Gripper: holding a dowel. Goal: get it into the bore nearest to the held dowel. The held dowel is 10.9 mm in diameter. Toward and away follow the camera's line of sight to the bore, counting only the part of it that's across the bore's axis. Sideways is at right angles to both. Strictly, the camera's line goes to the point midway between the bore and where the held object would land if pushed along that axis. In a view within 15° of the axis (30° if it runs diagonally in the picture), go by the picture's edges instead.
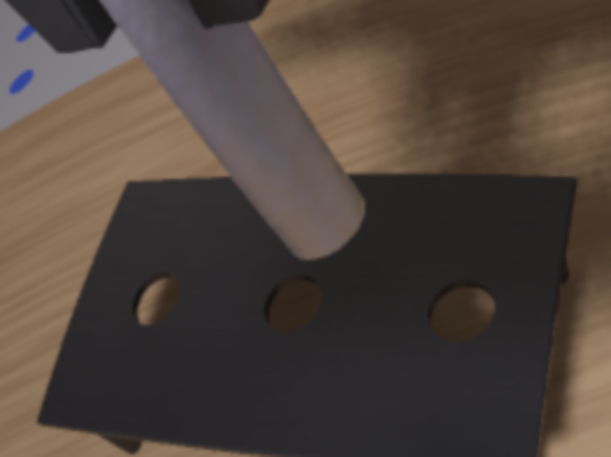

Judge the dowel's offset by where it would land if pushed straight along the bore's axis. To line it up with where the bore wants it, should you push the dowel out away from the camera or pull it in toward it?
Push out
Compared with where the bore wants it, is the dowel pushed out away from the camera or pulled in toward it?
Pulled in
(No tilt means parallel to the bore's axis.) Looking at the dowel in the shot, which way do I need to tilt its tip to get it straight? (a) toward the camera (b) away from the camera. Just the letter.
b
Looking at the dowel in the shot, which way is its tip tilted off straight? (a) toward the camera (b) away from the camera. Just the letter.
a
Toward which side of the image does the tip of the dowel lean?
Right
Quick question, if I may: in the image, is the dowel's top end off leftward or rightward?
It is off 6.1° leftward.
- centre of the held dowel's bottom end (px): (331, 229)
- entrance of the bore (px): (460, 310)
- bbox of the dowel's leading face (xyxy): [301, 203, 361, 257]
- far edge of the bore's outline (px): (446, 285)
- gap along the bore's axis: 33.6 mm
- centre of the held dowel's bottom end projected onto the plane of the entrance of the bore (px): (405, 349)
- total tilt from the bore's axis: 14.2°
